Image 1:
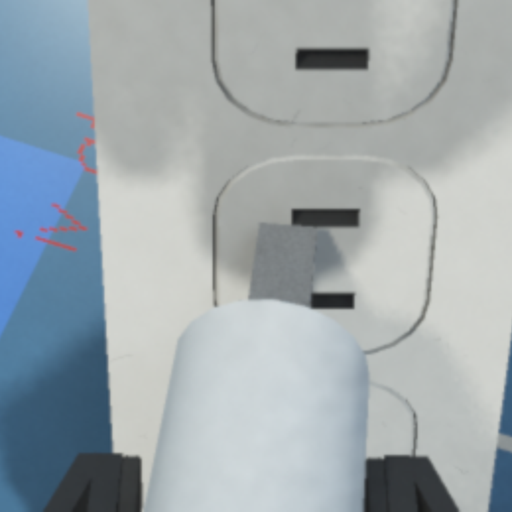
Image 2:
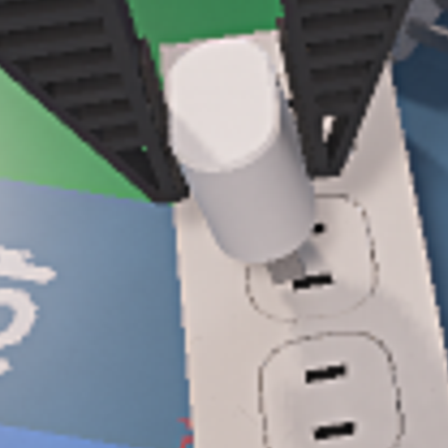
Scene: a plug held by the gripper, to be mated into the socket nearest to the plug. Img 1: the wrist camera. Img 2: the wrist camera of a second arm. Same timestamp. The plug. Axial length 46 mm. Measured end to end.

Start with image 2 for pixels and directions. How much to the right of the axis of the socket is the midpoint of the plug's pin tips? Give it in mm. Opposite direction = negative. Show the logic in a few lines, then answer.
Tip at (287, 253), socket at (309, 255)
Gap along the axis ≈ 1.5 mm
Pushed straight in, it lands at (287, 258)
Its miss has a component of 21.4 px left
Scale that way ≈ 5.24 px/mm
Offset = 21.4 / 5.24 = 4.1 mm
So: -4.1
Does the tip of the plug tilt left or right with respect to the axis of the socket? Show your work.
Tip at (287, 253)
30 mm back along its center line: (245, 157)
If it were straight, that would be at (265, 153)
The difference has a component of 20.3 px left
At about 5.68 px/mm, that's 20.3 / 5.68 = 3.6 mm
Its tail end leans asin(3.6 / 30) = 7° that way, so its tip points right
So: right
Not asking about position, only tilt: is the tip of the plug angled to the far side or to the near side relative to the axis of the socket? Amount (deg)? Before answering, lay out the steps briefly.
Tip at (287, 253)
30 mm back along its center line: (245, 157)
If it were straight, that would be at (265, 153)
The difference has a component of 0.3 px to the near side
At about 4.14 px/mm, that's 0.3 / 4.14 = 0.1 mm
Its tail end leans asin(0.1 / 30) = 0° that way
So: 0°
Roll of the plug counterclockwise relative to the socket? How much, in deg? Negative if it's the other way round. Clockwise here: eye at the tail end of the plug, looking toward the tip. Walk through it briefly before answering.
Across its tip, its midline runs from (270, 257) to (303, 250)
Matched to the socket, that would run from (270, 257) to (303, 250)
So it's rolled about 0°
So: 0
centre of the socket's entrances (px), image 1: (323, 260)
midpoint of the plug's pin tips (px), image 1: (287, 269)
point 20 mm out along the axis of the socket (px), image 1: (333, 411)
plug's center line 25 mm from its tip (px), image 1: (263, 468)
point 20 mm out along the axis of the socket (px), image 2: (296, 190)
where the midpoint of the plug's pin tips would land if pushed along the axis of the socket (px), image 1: (287, 259)
